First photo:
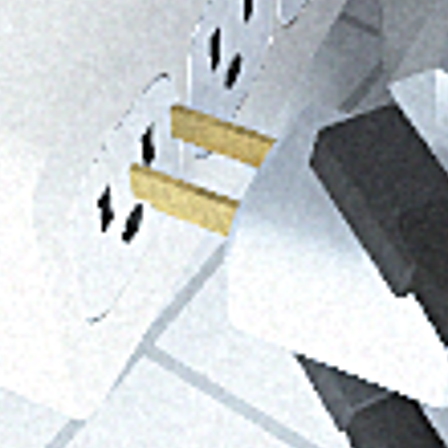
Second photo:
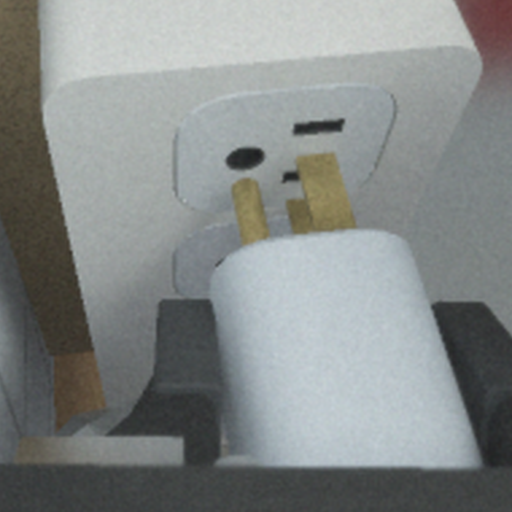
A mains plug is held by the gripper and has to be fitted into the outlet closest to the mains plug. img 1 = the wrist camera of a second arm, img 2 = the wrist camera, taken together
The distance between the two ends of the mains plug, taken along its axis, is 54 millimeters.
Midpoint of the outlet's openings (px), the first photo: (130, 199)
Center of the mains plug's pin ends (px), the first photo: (153, 170)
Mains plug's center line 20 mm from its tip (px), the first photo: (274, 214)
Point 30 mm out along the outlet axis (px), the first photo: (315, 270)
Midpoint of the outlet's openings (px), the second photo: (281, 155)
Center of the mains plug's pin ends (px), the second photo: (278, 180)
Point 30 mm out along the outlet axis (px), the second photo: (323, 325)
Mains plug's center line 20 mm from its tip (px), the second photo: (304, 286)
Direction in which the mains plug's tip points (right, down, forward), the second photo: [-0.12, -0.82, 0.55]
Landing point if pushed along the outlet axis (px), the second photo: (277, 177)
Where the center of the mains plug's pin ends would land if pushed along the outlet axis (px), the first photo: (150, 169)
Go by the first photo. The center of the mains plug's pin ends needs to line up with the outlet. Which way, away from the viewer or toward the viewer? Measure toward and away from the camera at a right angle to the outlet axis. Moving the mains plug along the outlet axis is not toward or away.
Toward
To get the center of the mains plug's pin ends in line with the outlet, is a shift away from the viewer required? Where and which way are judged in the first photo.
No
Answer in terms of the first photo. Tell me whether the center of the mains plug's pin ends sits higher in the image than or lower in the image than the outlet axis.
Higher
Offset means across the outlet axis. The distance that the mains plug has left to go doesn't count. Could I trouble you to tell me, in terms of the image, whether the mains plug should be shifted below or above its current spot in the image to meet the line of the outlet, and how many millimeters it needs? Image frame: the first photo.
Below, 5.4 mm
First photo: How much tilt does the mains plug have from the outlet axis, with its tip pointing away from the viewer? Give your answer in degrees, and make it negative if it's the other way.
0
